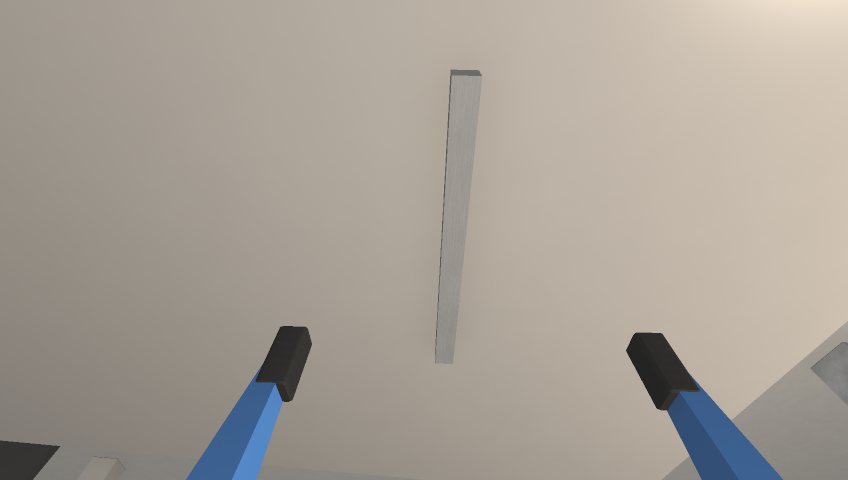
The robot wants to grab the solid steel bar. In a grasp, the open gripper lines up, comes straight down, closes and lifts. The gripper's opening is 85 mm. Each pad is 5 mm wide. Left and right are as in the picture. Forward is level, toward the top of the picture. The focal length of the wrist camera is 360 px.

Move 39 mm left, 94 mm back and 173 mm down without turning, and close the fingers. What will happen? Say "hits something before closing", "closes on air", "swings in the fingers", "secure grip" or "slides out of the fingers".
hits something before closing
